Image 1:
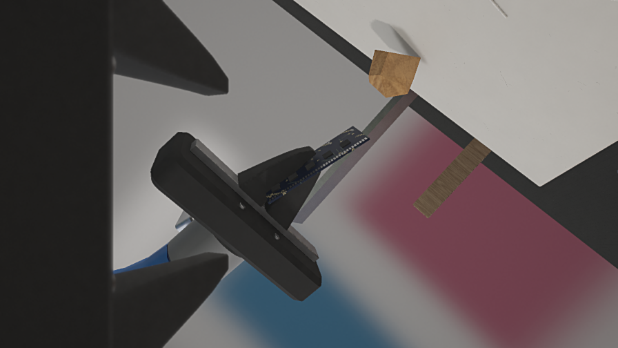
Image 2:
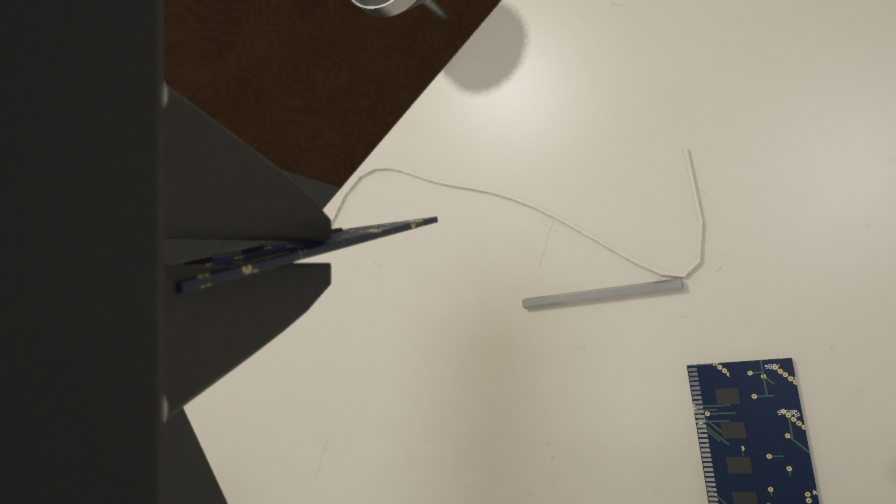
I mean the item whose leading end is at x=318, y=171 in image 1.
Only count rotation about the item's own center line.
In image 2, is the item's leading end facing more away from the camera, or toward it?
Away
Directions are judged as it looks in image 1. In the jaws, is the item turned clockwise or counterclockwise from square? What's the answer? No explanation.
Clockwise
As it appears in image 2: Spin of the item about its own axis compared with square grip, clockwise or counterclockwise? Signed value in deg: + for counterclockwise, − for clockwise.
10
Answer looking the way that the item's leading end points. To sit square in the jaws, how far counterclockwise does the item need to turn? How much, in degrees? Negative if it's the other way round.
-10
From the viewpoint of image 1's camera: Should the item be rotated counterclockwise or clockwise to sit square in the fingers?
Counterclockwise
